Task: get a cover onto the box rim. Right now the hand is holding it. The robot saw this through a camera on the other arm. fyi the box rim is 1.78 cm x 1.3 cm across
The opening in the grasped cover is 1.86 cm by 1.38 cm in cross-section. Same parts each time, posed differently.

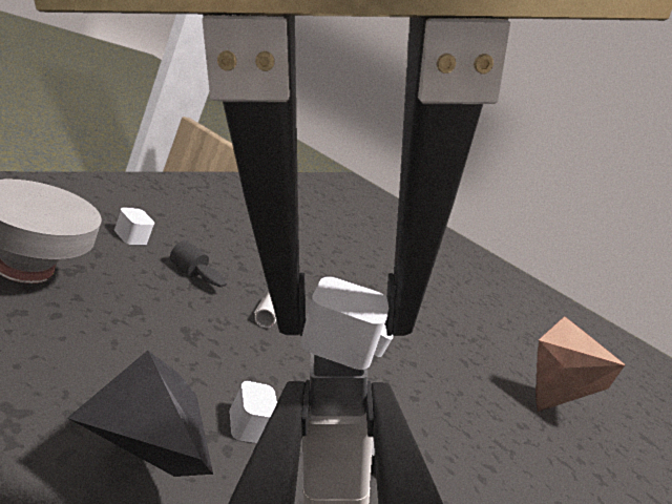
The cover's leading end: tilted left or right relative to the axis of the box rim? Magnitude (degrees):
Left, 12.7°

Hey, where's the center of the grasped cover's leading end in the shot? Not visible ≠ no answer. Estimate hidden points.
(338, 344)

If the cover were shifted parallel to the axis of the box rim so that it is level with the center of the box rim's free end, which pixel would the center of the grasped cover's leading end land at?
(338, 359)

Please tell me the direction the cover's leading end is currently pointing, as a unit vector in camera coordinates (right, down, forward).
[-0.23, 0.86, 0.45]

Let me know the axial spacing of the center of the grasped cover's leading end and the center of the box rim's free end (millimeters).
5.9 mm

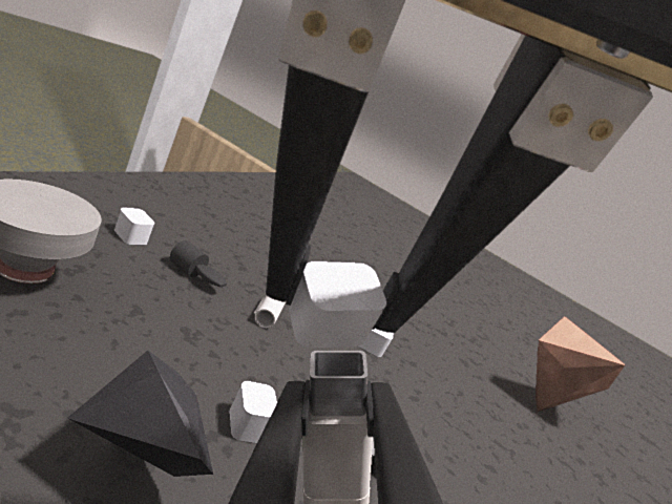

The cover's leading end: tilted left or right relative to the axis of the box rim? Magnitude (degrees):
Left, 17.2°

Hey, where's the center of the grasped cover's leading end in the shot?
(326, 323)

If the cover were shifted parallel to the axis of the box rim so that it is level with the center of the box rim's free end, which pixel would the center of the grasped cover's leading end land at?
(326, 363)

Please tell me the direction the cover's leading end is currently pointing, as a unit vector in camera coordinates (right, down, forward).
[-0.31, 0.70, 0.65]

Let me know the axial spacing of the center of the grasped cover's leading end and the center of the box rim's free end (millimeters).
15.3 mm

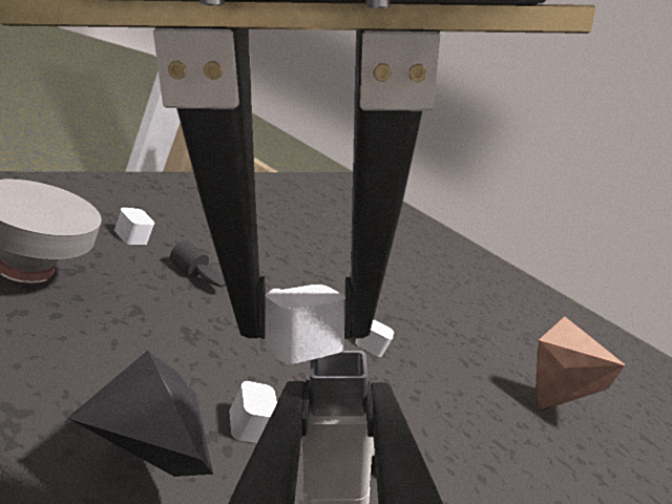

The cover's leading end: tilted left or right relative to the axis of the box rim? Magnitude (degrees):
Left, 1.5°

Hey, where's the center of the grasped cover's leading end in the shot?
(304, 347)

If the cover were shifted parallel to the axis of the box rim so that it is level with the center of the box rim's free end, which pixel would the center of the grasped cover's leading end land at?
(304, 355)

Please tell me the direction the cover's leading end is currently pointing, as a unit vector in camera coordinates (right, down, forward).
[-0.03, 0.97, 0.24]

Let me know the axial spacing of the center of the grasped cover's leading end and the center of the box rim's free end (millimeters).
3.0 mm

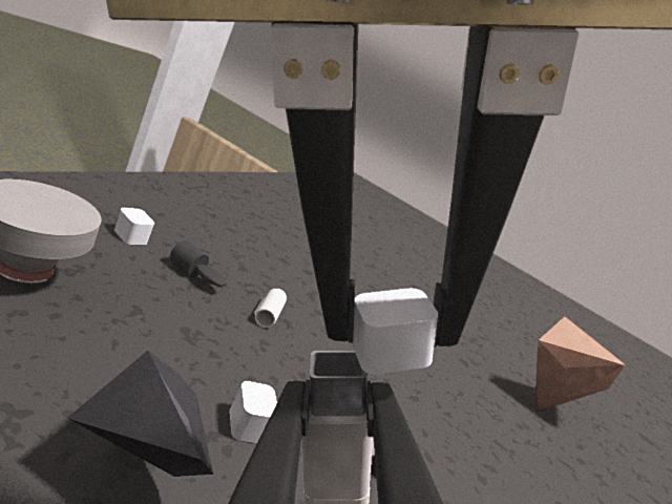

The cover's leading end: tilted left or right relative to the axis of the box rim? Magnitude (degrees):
0.0°

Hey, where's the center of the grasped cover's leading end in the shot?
(391, 353)

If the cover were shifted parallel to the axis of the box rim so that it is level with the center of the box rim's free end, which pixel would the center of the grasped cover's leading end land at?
(390, 364)

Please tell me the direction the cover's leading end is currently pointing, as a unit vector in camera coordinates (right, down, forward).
[-0.01, 0.88, 0.47]

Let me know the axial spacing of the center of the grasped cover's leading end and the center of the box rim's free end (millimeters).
4.4 mm

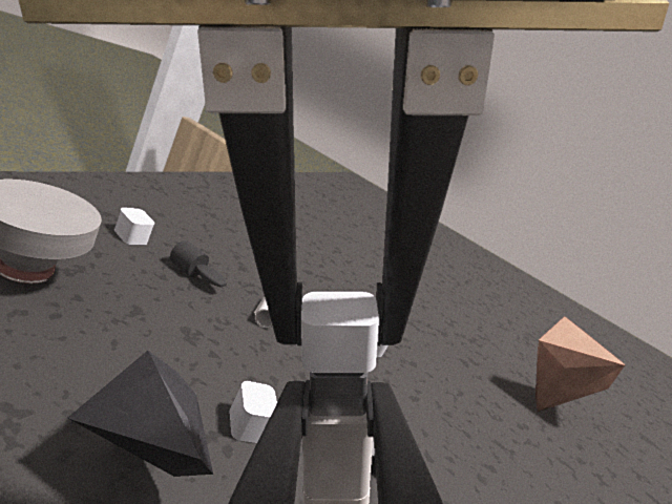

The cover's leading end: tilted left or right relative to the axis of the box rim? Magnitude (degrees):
0.0°

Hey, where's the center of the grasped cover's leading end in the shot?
(338, 354)

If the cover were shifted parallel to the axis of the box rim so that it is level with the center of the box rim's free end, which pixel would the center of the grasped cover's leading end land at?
(338, 363)

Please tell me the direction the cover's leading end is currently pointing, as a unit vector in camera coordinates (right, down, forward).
[-0.01, 0.88, 0.47]

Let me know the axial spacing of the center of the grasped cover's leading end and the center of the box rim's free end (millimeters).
3.7 mm

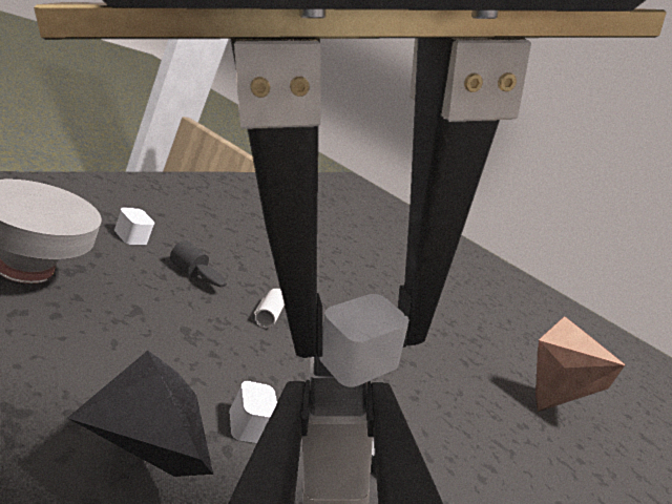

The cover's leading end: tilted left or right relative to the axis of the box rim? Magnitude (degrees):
Left, 5.9°

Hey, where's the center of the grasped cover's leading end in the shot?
(359, 360)

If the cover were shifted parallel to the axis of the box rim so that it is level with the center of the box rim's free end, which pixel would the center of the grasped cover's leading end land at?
(358, 364)

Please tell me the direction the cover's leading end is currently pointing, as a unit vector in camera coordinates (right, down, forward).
[-0.11, 0.86, 0.50]

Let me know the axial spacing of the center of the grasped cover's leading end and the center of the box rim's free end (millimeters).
1.7 mm

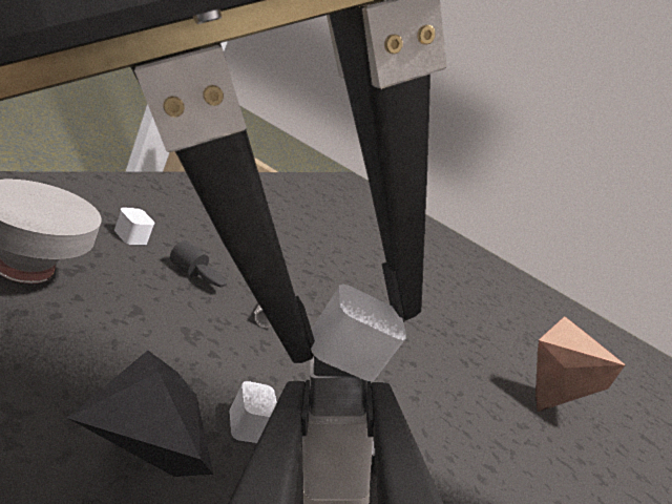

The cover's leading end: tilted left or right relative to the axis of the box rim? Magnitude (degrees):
Left, 28.5°

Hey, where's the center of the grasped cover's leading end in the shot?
(343, 353)

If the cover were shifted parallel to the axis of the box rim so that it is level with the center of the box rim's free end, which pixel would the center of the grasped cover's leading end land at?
(342, 366)

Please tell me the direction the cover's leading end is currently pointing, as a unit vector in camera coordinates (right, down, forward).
[-0.49, 0.78, 0.38]

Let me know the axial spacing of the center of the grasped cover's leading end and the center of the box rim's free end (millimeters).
5.5 mm

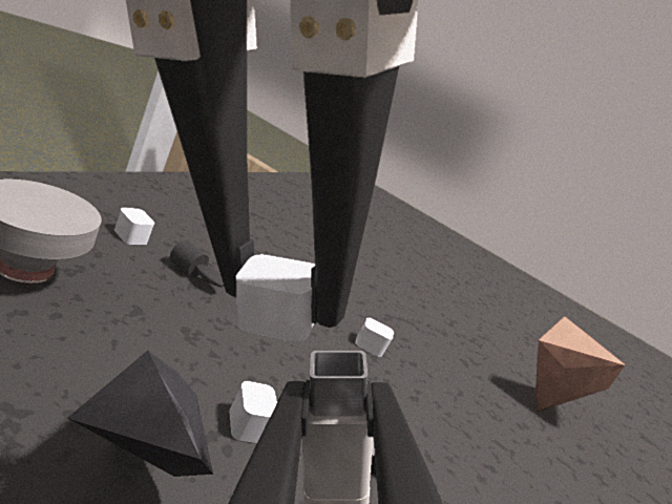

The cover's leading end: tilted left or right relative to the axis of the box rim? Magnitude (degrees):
Left, 3.7°

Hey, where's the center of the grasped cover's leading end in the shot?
(277, 320)

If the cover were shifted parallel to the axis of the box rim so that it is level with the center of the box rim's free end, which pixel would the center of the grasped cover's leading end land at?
(279, 353)

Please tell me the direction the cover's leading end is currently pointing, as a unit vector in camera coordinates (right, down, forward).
[-0.08, 0.87, 0.49]

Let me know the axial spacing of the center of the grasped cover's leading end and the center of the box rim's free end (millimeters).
12.8 mm
